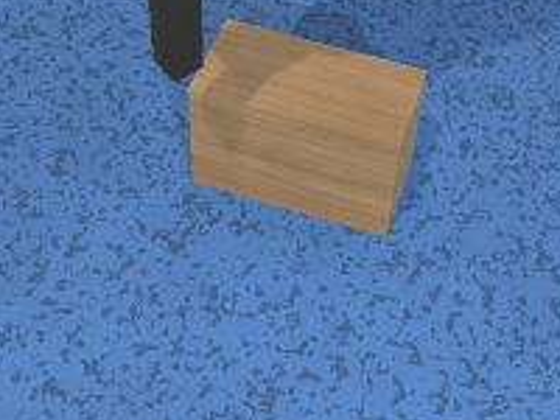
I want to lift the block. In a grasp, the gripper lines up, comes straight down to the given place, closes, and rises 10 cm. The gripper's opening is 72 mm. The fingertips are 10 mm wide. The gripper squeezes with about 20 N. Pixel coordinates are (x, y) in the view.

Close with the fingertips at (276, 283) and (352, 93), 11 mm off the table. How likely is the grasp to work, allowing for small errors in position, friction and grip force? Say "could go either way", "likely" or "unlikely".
likely
